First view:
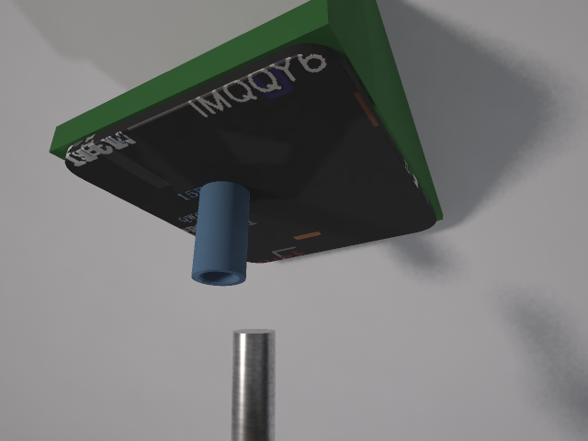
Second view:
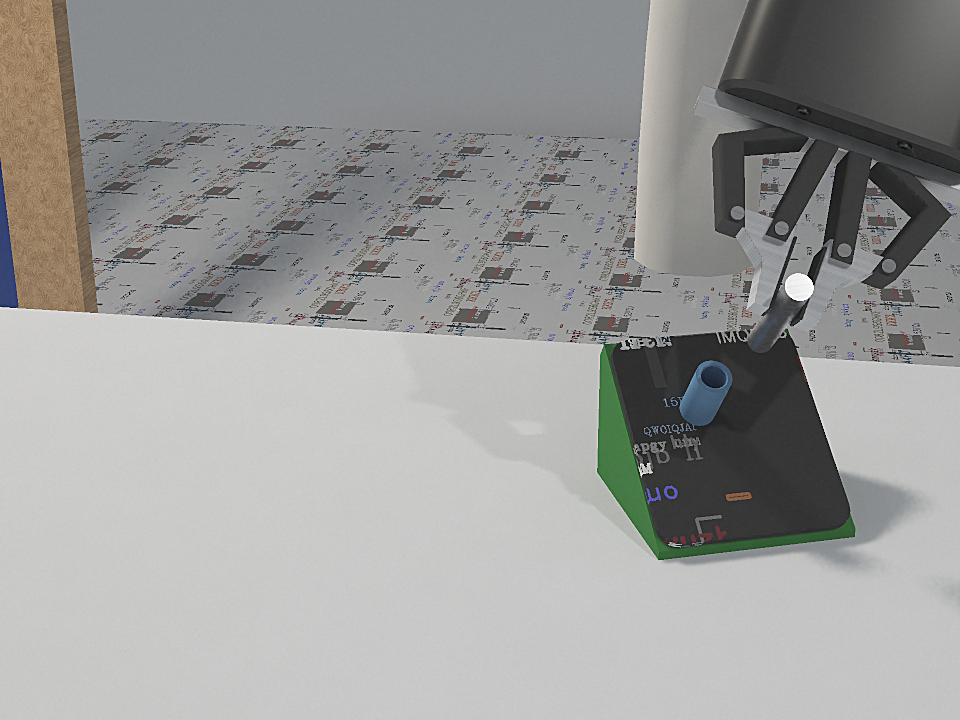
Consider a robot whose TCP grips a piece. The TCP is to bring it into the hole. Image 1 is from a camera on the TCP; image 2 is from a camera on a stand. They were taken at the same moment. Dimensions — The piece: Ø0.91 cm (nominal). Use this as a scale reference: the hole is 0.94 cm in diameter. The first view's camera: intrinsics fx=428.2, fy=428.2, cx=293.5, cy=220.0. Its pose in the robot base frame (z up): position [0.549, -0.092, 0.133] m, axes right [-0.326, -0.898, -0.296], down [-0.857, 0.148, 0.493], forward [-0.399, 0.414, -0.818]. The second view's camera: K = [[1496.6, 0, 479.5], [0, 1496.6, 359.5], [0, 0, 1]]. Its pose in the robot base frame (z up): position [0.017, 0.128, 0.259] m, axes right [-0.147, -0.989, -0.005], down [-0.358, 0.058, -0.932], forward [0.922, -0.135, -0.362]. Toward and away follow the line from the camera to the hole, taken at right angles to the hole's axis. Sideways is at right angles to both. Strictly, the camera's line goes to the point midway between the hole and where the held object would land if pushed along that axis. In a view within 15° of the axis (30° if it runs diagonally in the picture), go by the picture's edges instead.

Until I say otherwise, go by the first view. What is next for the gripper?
Tilt the piece's rear end 2° to the left and 17° nearer to the camera, pivoting on its leading end. Move the piece 9 mm to the left and 12 mm further from the camera. Then slide it straight in.
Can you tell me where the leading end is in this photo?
(254, 331)
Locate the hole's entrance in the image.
(218, 278)
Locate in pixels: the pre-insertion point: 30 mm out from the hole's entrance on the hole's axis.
(209, 408)
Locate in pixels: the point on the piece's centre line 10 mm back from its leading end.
(253, 380)
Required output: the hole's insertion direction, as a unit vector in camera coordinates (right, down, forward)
[0.00, -0.90, 0.43]
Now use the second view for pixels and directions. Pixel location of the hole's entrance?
(714, 376)
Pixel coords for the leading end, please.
(760, 340)
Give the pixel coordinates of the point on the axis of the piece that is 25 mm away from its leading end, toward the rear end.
(775, 319)
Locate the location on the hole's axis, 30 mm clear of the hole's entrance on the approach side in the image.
(737, 331)
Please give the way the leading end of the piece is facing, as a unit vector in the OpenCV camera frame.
[-0.03, 0.27, 0.96]
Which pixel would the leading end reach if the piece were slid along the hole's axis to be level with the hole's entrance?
(748, 363)
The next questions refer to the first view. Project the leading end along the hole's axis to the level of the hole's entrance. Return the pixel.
(256, 263)
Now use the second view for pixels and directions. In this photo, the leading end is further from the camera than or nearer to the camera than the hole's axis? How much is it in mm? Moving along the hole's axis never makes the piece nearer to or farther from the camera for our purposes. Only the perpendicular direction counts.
12 mm further
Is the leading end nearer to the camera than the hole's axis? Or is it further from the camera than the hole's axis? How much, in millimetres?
12 mm further
